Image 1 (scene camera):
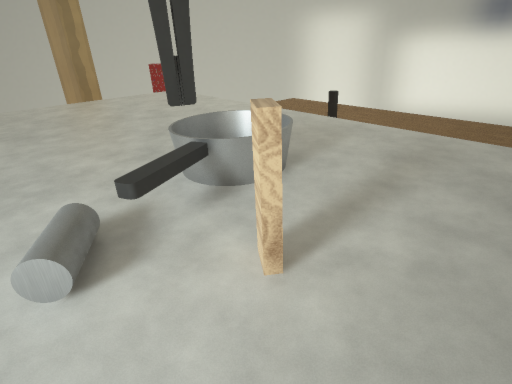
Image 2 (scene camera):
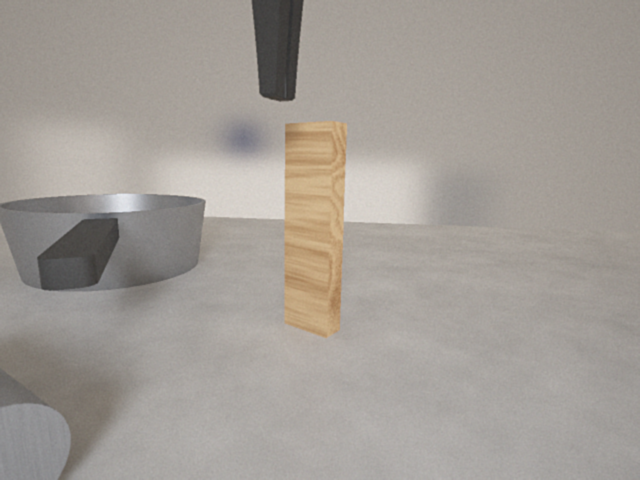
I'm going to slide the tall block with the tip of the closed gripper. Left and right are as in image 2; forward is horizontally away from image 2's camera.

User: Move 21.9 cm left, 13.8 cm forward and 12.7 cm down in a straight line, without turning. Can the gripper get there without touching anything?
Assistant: No.
